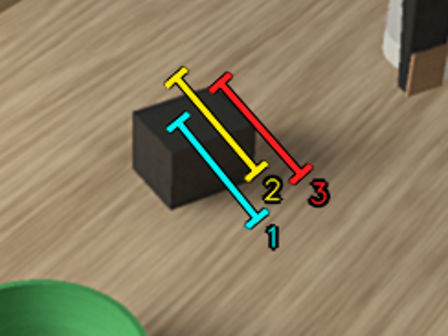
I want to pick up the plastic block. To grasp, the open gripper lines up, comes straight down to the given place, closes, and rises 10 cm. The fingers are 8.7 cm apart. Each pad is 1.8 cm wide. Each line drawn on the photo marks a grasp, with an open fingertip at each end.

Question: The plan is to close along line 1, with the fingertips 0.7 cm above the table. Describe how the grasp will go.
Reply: It's held firmly, and lifts cleanly.
